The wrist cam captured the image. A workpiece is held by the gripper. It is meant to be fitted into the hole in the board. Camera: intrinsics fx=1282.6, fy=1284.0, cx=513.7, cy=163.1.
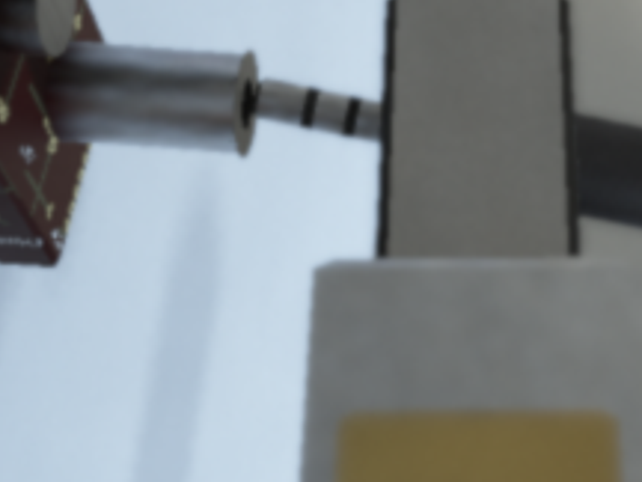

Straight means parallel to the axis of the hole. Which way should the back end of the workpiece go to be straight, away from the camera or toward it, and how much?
Toward the camera, 4.6 degrees.
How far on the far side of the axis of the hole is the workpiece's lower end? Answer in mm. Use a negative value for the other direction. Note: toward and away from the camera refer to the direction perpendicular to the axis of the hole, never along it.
1.5
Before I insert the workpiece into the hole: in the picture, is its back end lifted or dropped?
Dropped
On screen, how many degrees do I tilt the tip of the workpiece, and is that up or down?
7.7°, down
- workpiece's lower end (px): [255, 96]
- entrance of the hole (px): [246, 104]
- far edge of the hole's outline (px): [252, 104]
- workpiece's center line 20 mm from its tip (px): [491, 146]
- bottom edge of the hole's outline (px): [244, 130]
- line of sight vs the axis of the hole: 77.3°
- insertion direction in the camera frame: [-1.00, -0.07, 0.01]
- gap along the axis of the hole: 0.3 mm
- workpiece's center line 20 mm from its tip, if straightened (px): [495, 114]
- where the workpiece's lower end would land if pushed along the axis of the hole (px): [251, 96]
